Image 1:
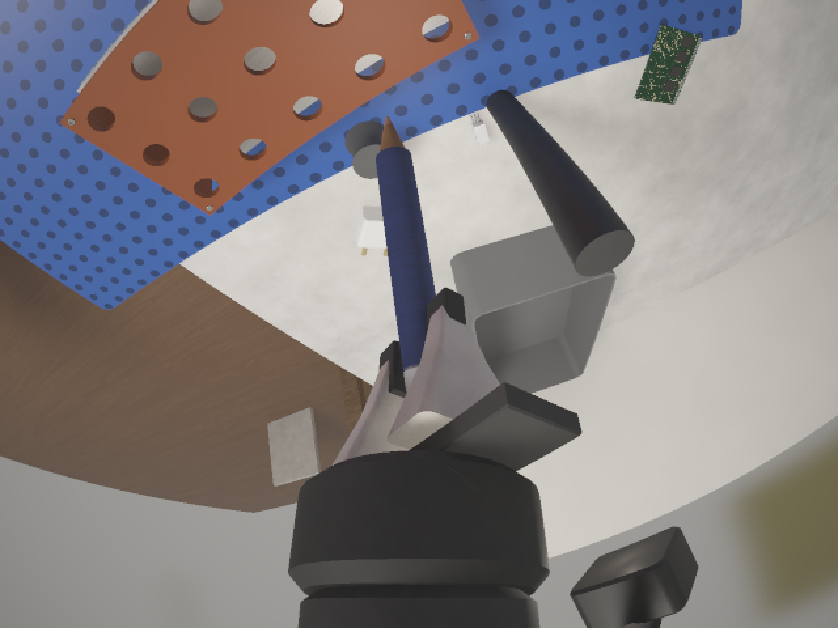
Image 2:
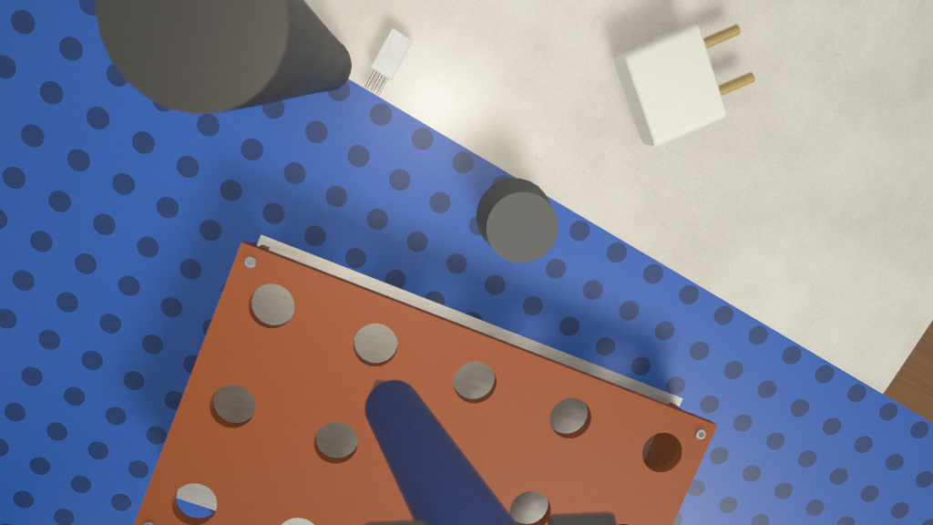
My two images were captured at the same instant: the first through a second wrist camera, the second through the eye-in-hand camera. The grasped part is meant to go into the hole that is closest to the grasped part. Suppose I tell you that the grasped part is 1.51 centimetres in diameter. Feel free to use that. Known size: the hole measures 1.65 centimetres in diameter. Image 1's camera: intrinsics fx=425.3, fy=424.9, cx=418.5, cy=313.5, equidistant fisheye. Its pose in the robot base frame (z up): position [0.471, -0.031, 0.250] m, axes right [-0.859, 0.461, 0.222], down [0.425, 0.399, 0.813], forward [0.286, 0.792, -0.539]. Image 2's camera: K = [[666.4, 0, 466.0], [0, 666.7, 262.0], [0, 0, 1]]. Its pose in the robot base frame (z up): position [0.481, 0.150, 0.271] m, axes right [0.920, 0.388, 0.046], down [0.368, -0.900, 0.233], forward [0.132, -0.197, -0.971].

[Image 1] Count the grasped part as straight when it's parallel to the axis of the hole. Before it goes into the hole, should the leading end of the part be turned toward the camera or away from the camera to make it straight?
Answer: away
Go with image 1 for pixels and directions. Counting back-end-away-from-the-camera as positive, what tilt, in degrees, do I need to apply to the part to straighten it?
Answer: -7 degrees
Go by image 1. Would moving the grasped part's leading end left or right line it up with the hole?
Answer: Right
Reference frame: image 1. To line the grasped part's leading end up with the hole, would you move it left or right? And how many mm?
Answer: Right, 1.9 mm
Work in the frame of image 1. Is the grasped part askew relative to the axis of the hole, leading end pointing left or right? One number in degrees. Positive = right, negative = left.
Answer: 10
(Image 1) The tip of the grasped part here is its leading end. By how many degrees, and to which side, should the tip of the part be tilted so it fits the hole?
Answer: 10° to the left
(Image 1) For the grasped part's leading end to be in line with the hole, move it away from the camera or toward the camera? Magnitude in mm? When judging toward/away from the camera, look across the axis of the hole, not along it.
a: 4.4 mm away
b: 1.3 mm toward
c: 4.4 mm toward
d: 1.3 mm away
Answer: b
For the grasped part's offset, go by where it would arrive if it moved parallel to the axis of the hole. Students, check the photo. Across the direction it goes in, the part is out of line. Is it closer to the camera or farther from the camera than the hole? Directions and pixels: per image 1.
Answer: Farther
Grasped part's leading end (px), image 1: [387, 117]
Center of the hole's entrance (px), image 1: [370, 67]
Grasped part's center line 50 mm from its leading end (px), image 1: [401, 208]
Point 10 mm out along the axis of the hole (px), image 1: [374, 76]
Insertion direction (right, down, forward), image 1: [-0.28, -0.86, 0.44]
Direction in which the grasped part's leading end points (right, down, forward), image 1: [-0.14, -0.94, 0.30]
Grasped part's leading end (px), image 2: [376, 381]
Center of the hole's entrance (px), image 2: [375, 345]
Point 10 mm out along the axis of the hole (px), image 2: [374, 351]
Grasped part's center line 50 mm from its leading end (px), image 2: [413, 441]
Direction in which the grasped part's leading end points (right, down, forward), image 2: [-0.30, -0.11, 0.95]
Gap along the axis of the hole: 45.6 mm
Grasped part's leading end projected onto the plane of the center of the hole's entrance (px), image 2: [381, 345]
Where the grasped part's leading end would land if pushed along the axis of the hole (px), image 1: [367, 70]
